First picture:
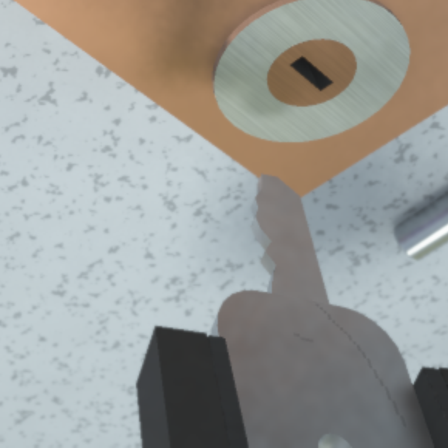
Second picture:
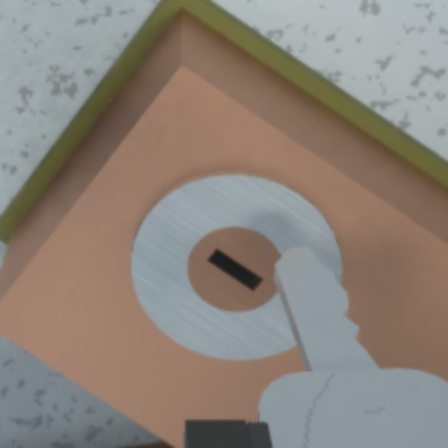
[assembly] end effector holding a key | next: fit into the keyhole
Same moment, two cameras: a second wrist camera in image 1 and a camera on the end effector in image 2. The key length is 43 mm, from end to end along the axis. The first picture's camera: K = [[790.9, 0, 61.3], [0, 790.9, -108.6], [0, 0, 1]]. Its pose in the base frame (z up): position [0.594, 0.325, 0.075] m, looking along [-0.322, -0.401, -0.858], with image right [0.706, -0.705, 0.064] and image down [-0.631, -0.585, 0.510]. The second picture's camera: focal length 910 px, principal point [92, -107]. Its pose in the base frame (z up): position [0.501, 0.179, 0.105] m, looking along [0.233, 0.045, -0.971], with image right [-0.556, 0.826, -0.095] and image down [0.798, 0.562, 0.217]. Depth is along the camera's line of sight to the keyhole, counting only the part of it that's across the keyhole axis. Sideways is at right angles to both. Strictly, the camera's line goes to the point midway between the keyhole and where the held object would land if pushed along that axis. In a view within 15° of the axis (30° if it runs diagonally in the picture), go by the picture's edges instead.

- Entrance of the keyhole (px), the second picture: [235, 269]
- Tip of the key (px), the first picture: [267, 180]
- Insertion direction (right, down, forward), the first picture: [-0.06, -0.51, 0.86]
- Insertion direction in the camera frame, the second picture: [0.10, -0.22, 0.97]
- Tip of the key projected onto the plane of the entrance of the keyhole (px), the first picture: [246, 119]
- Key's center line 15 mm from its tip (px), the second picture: [334, 342]
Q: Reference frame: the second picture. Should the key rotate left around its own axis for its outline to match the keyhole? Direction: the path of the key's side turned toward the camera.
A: No
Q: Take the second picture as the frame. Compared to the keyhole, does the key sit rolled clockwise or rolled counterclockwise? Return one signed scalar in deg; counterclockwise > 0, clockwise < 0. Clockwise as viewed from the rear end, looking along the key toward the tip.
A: 34
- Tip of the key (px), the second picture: [299, 254]
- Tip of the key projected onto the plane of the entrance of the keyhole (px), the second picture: [288, 204]
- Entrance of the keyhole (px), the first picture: [311, 73]
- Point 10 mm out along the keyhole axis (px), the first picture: [335, 123]
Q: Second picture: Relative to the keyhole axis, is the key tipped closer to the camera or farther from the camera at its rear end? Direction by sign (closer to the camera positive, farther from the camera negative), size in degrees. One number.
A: -5
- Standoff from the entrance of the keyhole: 11.7 mm
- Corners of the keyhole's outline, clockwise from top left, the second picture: [216, 247], [263, 279], [253, 291], [206, 260]
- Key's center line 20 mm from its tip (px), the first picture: [295, 302]
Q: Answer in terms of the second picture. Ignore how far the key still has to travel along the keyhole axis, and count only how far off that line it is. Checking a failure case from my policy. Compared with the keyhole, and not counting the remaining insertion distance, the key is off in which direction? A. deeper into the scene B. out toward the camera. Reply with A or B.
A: B
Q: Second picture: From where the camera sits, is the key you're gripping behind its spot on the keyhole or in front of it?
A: In front
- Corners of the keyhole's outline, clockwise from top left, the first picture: [289, 64], [302, 55], [333, 82], [320, 91]
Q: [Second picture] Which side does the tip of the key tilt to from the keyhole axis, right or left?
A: Left
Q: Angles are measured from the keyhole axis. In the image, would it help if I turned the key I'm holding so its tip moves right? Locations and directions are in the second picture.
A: Yes
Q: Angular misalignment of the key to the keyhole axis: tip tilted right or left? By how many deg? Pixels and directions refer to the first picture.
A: 4° right
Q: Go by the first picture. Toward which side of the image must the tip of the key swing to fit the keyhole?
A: Left
